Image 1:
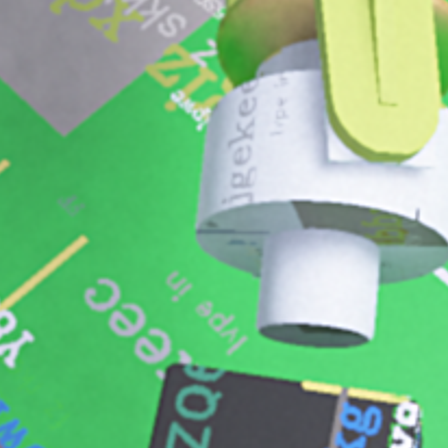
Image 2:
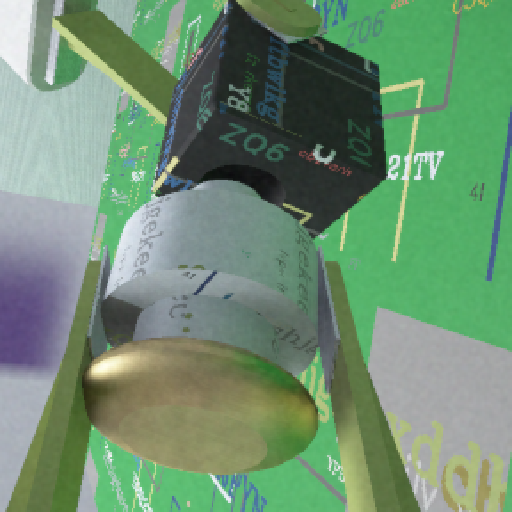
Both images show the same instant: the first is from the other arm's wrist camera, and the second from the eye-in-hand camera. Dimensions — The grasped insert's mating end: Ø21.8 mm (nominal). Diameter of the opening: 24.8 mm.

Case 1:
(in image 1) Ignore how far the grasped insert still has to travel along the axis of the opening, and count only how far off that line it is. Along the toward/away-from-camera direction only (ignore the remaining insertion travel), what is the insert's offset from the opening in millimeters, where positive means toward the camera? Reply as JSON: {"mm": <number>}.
{"mm": 5}

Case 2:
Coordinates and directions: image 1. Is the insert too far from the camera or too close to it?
Too close to the camera, by 5 mm.

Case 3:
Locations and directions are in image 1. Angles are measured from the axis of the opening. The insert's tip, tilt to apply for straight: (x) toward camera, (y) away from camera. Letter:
x

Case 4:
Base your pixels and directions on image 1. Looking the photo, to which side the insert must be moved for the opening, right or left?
Right

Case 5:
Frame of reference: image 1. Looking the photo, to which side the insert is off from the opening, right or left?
Left

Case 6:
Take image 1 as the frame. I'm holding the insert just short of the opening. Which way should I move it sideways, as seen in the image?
Right.

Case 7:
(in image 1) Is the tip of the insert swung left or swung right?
It's swung right.

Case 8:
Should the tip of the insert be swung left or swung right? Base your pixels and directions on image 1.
It should be swung left.

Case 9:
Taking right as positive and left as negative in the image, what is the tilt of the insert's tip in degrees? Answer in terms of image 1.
6°
